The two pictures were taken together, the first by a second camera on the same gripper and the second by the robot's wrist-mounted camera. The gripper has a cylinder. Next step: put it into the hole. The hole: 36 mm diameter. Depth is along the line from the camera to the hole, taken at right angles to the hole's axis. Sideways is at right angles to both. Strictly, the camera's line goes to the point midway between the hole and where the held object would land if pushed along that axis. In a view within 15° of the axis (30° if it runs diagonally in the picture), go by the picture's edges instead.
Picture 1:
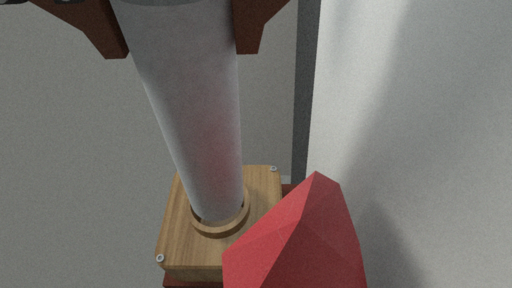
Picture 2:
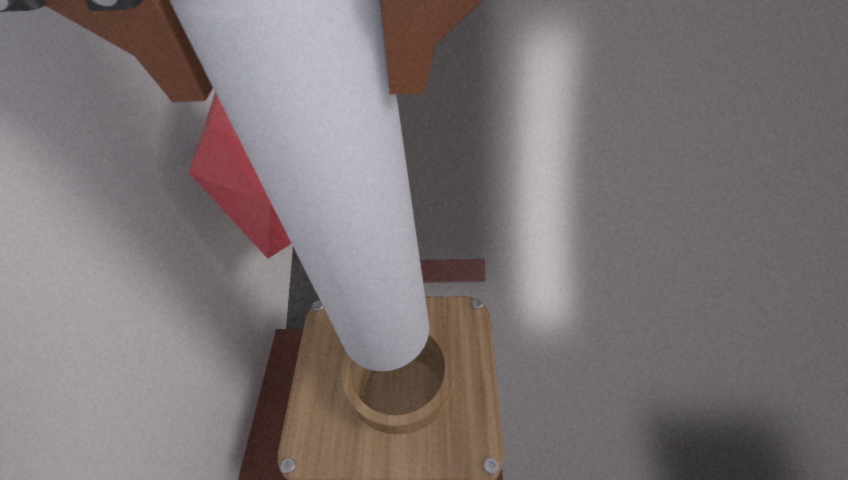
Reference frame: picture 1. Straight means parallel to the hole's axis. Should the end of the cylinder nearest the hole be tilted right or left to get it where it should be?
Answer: right
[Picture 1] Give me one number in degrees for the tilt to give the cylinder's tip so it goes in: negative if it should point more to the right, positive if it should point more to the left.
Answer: -2°
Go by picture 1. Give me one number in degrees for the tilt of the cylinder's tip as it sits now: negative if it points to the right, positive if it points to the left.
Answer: +2°
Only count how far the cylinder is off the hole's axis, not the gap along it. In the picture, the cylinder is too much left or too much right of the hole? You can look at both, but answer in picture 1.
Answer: Too much right
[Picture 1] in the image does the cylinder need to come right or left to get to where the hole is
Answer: left
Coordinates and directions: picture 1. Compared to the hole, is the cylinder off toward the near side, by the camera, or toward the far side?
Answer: Toward the near side, 7 mm.
